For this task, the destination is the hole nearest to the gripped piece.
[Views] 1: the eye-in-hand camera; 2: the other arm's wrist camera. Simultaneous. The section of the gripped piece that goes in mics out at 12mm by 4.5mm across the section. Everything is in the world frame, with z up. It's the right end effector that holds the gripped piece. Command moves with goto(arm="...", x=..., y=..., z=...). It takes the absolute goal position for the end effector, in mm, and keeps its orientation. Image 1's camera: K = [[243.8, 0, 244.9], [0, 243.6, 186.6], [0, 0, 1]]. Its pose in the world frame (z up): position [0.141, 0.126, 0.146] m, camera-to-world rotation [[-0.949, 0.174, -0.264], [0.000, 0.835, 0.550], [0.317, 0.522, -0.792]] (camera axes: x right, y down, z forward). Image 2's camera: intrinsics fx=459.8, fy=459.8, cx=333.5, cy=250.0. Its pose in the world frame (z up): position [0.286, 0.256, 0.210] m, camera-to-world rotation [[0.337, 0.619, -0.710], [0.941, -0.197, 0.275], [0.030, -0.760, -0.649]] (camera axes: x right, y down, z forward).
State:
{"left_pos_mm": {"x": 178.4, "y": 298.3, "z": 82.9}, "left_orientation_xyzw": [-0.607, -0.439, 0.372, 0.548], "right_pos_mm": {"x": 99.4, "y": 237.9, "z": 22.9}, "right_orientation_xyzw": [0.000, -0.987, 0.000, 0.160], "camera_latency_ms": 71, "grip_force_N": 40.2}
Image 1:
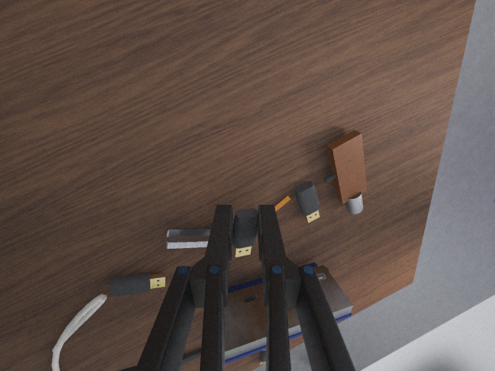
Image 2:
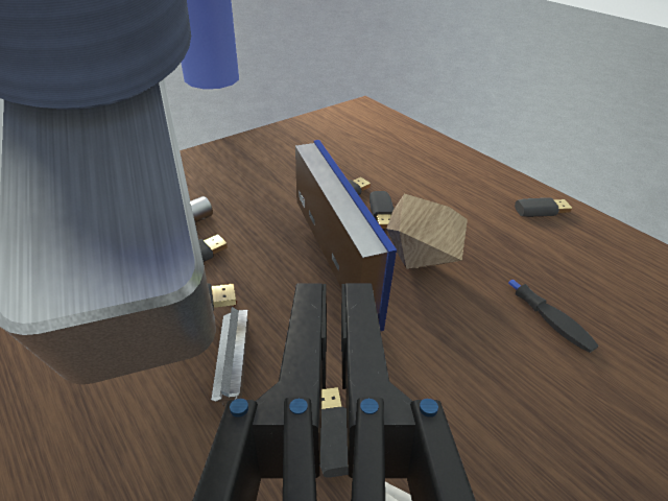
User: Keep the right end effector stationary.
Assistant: goto(arm="right", x=99.4, y=237.9, z=22.9)
